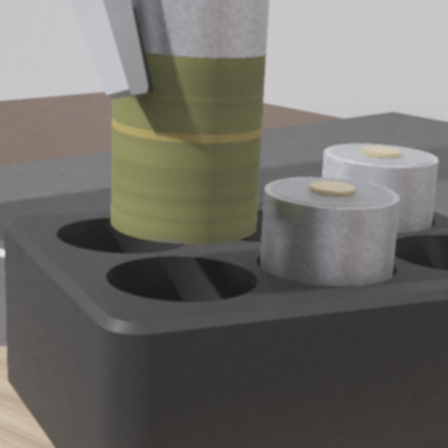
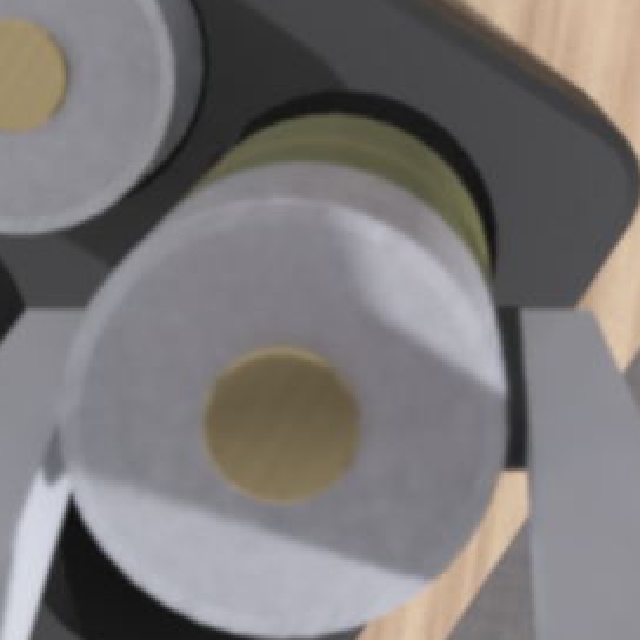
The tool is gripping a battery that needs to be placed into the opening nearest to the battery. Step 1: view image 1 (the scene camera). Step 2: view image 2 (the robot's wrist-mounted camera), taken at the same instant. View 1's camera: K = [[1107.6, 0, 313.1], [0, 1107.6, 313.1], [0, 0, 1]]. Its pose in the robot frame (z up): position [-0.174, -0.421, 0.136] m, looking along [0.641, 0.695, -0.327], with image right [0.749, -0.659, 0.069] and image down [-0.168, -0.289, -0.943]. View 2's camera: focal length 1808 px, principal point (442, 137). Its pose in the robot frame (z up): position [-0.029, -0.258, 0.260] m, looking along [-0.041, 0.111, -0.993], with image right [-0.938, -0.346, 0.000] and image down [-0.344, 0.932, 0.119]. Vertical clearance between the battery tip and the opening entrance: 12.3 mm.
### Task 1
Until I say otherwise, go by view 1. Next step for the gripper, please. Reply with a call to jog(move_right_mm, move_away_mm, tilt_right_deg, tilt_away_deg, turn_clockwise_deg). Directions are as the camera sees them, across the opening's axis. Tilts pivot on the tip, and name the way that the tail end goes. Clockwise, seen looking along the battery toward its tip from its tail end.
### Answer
jog(0.0, -0.6, 0, 0, 0)
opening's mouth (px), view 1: (182, 277)
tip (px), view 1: (184, 225)
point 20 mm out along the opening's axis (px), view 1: (185, 193)
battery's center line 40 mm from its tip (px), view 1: (190, 47)
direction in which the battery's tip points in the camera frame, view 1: [-0.07, 0.94, 0.33]
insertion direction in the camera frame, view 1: [-0.07, 0.94, 0.33]
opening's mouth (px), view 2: (343, 244)
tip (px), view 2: (332, 267)
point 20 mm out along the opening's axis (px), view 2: (333, 278)
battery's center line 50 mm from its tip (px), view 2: (294, 385)
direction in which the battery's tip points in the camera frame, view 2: [0.00, -0.11, 0.99]
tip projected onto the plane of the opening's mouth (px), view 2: (339, 247)
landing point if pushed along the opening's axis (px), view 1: (182, 276)
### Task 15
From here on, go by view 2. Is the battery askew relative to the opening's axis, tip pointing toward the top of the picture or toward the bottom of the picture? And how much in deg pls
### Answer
down, 0.3 degrees
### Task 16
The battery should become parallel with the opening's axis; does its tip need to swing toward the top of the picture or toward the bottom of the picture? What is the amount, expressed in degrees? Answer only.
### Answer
up, 0.3 degrees
